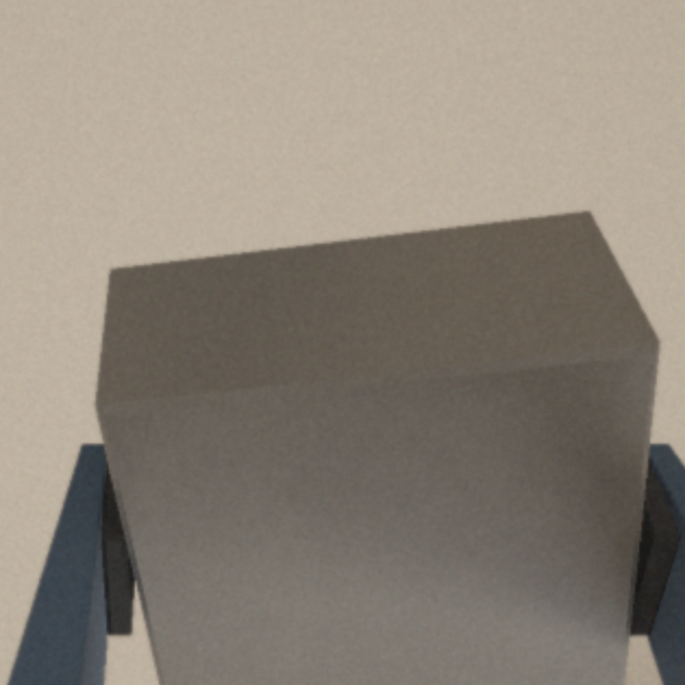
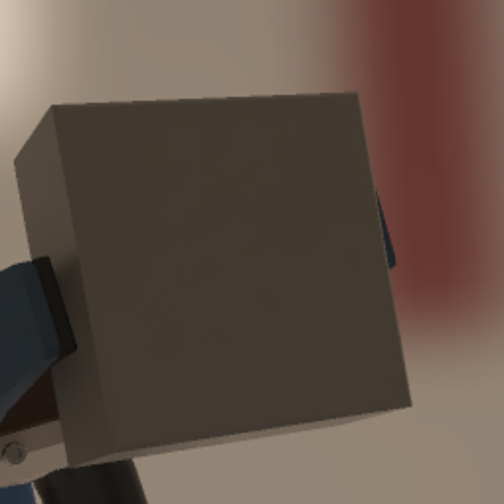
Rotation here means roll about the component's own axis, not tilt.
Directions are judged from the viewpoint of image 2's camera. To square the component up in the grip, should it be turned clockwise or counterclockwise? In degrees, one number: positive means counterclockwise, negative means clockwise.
8

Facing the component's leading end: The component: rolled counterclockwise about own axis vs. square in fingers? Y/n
No

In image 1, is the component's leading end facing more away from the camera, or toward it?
Away
